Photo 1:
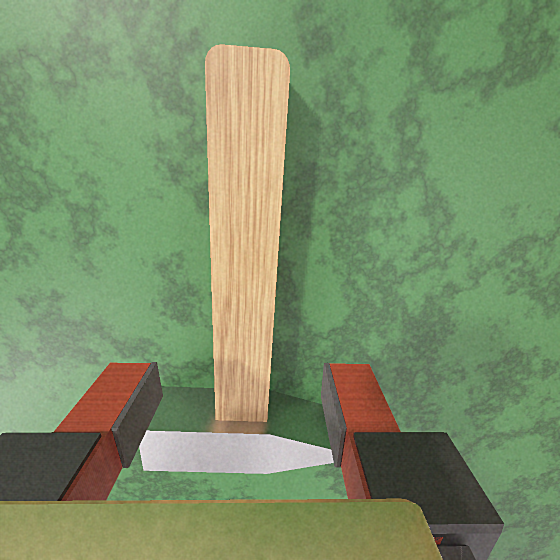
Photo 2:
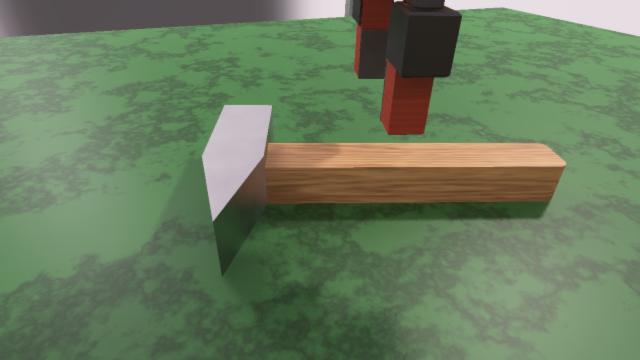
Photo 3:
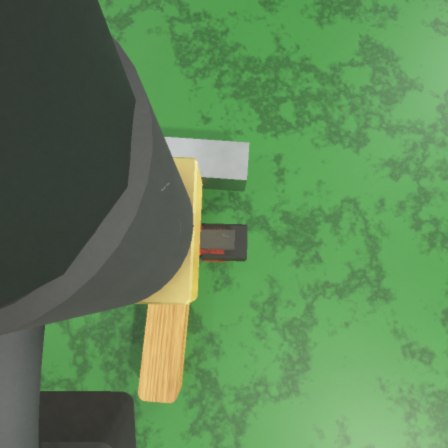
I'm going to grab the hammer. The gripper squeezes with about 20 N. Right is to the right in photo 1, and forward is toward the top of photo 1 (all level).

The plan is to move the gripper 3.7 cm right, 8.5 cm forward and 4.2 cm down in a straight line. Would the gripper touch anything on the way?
Yes.
